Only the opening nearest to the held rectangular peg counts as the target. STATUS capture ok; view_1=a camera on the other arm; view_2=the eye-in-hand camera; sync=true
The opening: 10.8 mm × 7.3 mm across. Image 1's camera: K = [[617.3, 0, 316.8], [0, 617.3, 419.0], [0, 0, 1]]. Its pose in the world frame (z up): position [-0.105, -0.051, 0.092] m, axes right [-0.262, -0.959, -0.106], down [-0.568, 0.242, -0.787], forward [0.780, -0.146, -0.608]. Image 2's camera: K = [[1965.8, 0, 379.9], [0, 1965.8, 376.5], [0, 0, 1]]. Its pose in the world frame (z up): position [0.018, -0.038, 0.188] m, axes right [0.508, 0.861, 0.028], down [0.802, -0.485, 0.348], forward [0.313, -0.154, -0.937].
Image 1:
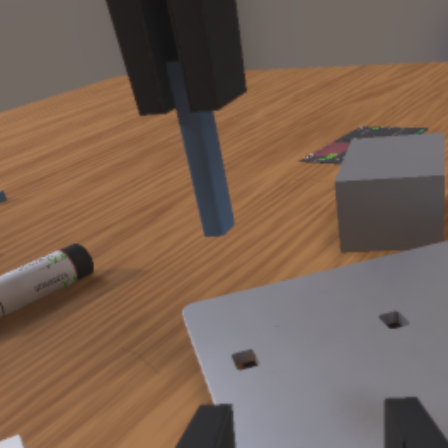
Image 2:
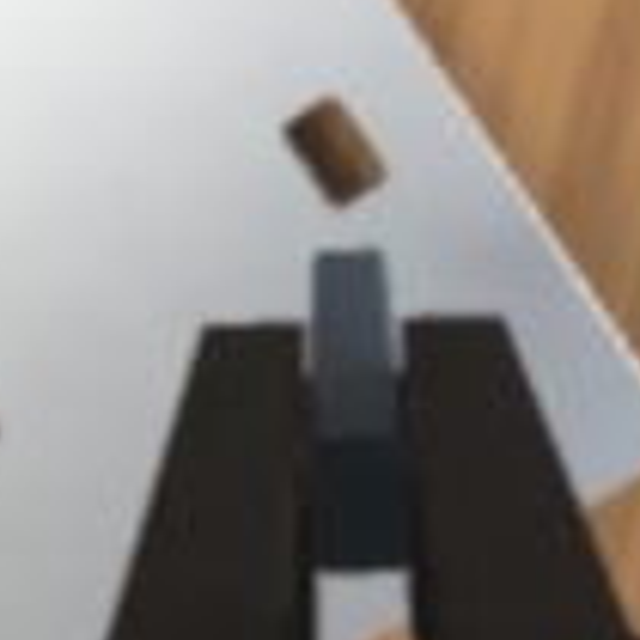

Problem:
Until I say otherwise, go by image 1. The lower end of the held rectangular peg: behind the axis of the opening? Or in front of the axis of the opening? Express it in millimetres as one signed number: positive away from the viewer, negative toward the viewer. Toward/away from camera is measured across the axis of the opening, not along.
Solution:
3
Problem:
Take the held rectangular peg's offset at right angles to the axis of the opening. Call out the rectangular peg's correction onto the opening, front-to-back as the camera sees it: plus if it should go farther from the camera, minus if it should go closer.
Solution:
-3 mm
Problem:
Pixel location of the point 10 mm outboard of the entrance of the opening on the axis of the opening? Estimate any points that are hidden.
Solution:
(239, 331)
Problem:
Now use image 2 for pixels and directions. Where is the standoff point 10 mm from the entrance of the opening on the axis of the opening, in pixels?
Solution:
(335, 177)
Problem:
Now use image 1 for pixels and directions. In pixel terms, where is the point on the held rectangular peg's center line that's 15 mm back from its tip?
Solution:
(208, 173)
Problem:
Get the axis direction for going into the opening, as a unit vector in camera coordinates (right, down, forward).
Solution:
[0.11, 0.79, 0.61]
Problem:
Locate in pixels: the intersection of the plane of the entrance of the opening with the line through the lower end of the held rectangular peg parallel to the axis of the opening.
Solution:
(245, 354)
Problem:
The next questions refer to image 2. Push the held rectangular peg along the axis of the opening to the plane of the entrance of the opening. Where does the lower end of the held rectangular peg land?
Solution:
(345, 181)
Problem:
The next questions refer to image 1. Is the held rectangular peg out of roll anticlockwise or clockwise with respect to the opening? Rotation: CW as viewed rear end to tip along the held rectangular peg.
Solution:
clockwise
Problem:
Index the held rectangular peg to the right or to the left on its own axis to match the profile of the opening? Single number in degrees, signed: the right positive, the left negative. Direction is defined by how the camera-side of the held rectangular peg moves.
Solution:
32
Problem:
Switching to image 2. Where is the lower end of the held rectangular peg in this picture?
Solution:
(350, 304)
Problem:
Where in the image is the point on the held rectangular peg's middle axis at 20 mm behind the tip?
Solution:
(354, 388)
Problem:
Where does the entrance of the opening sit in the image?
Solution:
(334, 153)
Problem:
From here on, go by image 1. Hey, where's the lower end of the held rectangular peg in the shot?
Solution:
(219, 229)
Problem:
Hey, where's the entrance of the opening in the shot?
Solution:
(245, 359)
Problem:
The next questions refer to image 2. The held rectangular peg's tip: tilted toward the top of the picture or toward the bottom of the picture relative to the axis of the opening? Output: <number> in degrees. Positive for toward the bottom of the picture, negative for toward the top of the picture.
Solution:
0
